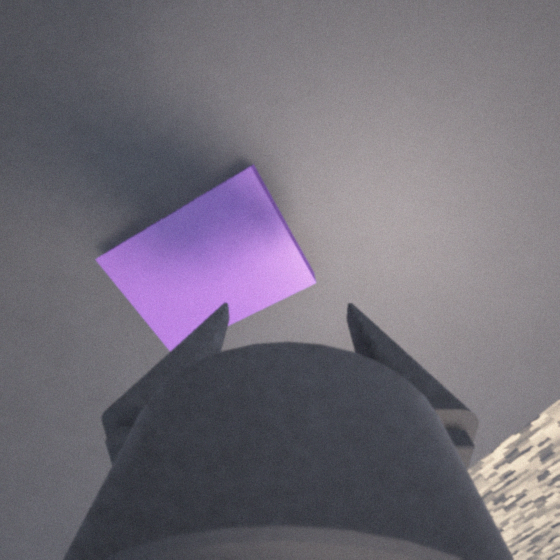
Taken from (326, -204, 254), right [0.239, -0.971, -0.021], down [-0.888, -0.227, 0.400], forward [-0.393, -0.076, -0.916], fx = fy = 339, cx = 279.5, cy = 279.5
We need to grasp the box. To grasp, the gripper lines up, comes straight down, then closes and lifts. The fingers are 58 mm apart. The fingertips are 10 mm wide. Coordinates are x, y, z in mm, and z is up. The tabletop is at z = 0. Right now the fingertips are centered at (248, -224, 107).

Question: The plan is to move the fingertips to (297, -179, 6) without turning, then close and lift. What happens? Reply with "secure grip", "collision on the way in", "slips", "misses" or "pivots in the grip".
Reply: slips
